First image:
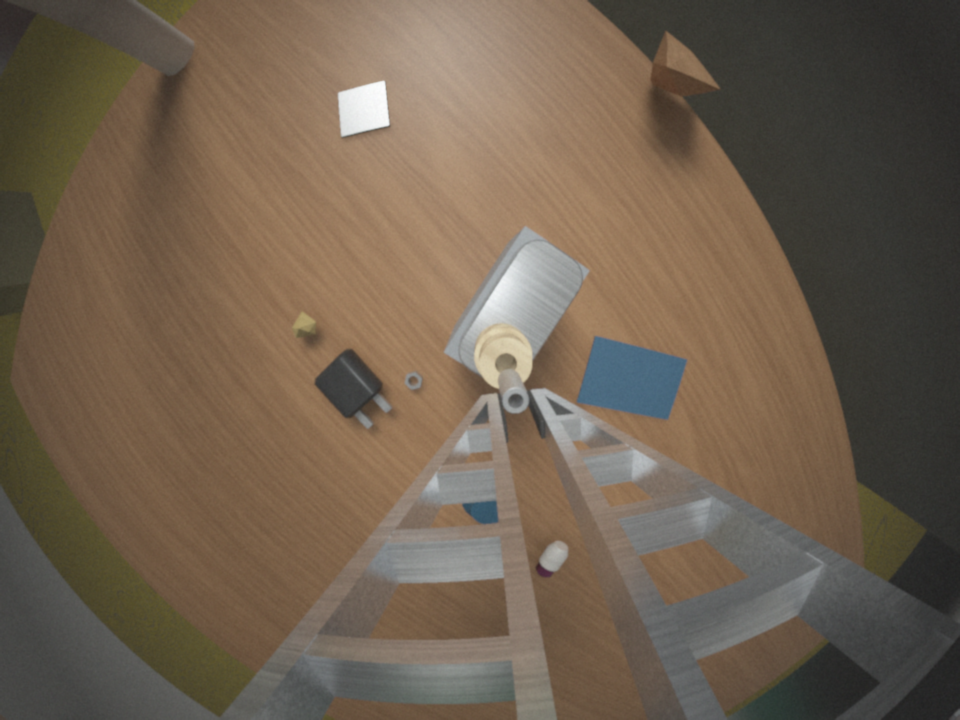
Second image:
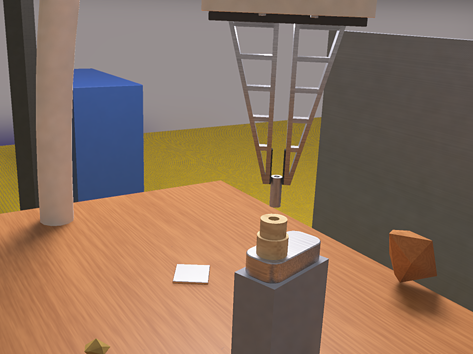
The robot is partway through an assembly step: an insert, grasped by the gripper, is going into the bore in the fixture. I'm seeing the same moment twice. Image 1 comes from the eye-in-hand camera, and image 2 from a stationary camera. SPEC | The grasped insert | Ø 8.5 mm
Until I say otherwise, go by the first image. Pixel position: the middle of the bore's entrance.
(506, 363)
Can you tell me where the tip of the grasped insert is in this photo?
(509, 380)
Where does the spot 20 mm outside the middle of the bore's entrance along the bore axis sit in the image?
(510, 377)
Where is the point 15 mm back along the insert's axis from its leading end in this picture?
(513, 392)
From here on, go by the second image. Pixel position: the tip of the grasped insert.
(274, 205)
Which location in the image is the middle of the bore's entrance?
(273, 218)
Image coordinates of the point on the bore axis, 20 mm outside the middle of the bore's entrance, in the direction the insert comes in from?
(275, 194)
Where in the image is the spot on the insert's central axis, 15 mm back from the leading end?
(276, 187)
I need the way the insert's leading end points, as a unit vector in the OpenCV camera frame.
[-0.04, 0.96, 0.29]
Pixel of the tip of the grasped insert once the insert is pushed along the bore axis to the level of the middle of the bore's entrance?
(274, 220)
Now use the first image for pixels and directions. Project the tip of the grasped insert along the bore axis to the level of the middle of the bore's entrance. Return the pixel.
(506, 372)
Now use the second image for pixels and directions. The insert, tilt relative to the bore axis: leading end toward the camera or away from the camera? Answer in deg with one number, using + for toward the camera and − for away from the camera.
0
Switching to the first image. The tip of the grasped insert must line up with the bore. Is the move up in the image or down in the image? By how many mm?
up, 3.4 mm
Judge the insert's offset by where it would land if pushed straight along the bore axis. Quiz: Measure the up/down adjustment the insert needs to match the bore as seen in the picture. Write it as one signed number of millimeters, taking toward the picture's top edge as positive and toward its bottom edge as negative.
+3.4 mm
